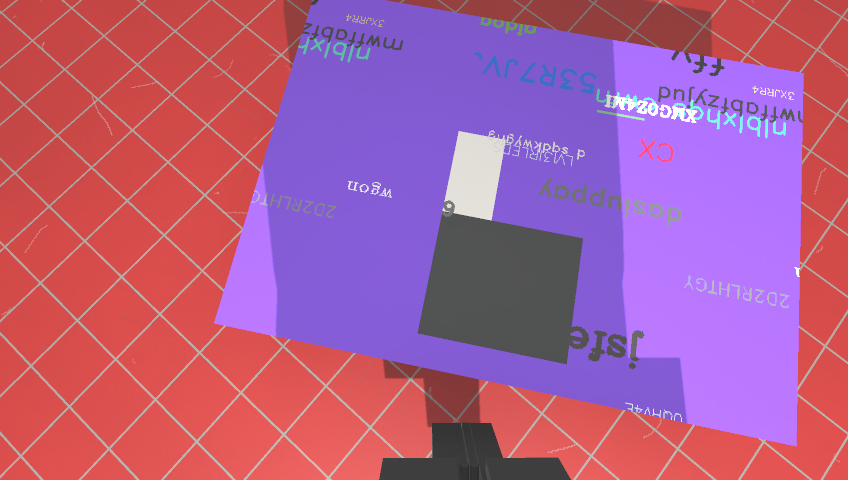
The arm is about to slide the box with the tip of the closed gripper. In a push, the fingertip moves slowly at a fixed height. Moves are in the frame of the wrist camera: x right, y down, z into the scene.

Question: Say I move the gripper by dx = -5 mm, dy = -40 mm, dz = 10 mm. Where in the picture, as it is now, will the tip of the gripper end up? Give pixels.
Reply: [442, 306]

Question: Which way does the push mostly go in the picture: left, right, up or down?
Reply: up

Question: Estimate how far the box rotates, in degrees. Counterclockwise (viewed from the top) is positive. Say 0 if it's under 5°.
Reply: -11
